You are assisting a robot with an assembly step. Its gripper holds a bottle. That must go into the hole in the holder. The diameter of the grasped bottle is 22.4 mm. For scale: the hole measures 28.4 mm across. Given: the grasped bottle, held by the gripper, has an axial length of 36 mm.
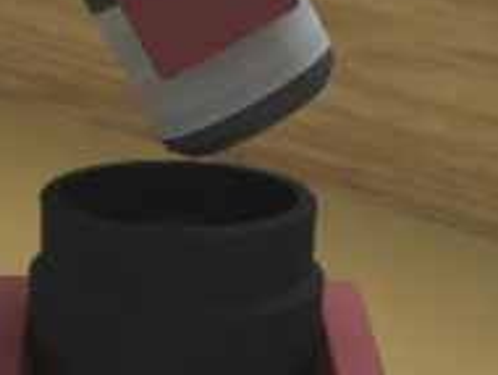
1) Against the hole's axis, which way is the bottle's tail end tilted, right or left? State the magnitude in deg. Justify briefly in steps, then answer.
Leading end at (257,116)
10 mm back along its center line: (217,40)
If it were straight, that would be at (261,29)
The difference has a component of 43.9 px left
At about 8.7 px/mm, that's 43.9 / 8.7 = 5.0 mm
Its tail end leans asin(5.0 / 10) = 30° that way, so its leading end points right
Answer: Left, 30 deg

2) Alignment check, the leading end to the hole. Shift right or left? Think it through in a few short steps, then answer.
Leading end at (257,116), hole at (178,192)
Gap along the axis ≈ 8.3 mm
Pushed straight in, it lands at (253,185)
Its miss has a component of 74.8 px right
Scale that way ≈ 8.39 px/mm
Offset = 74.8 / 8.39 = 8.9 mm
Answer: Left

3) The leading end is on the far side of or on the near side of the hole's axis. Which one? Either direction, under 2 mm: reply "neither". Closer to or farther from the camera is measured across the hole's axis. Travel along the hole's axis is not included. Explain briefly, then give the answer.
Leading end at (257,116), hole at (178,192)
Gap along the axis ≈ 8.3 mm
Pushed straight in, it lands at (253,185)
Its miss has a component of 9.2 px to the far side
Scale that way ≈ 2.2 px/mm
Offset = 9.2 / 2.2 = 4.2 mm
Answer: Far side
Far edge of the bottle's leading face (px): (255,101)
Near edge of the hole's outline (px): (173,227)
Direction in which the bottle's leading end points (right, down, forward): [0.49, 0.81, 0.32]
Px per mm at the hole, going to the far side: 2.3
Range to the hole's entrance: 14.5 cm
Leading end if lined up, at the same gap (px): (180,122)
